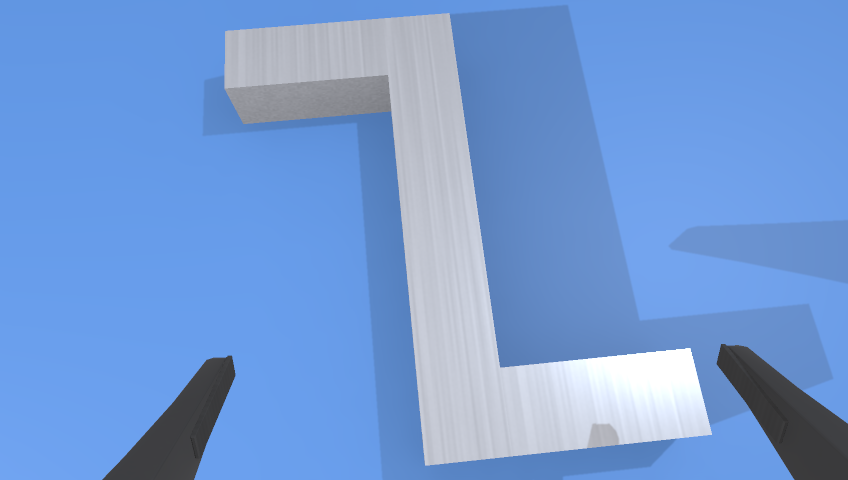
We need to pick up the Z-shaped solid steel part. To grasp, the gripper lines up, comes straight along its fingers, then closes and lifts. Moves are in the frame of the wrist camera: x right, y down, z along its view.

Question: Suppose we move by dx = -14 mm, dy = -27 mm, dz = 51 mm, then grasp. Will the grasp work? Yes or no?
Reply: Yes
